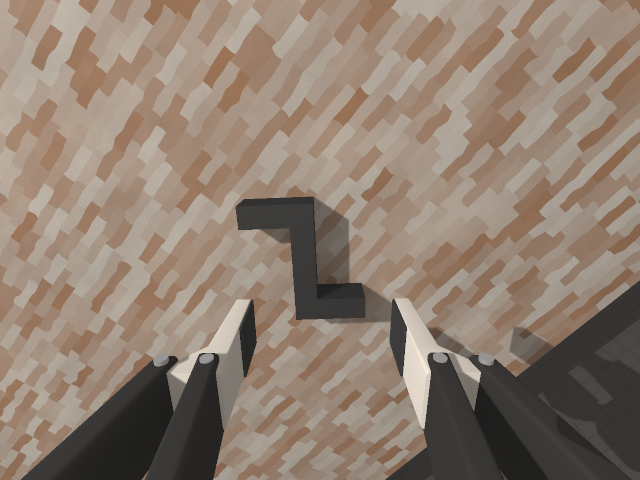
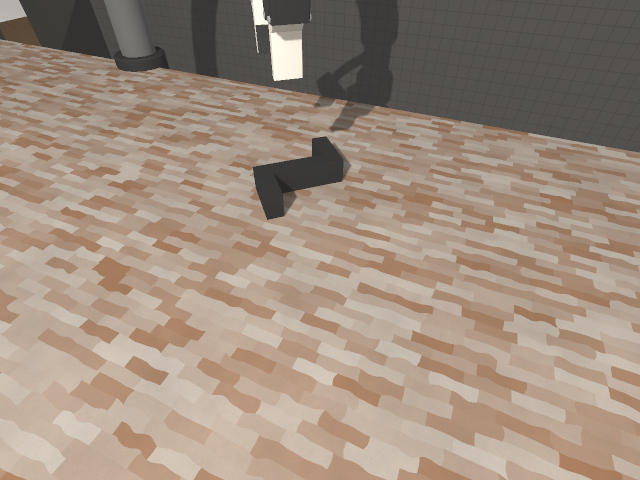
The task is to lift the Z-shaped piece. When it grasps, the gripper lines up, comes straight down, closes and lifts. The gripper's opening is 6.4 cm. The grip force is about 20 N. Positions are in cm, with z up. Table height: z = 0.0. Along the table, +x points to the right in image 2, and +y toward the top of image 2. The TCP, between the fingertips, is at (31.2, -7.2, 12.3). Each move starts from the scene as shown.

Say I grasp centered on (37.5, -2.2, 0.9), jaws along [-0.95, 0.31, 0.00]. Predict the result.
A finger catches its edge, and pushes it aside.

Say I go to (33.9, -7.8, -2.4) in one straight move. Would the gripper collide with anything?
Yes

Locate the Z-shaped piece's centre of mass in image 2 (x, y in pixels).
(299, 174)
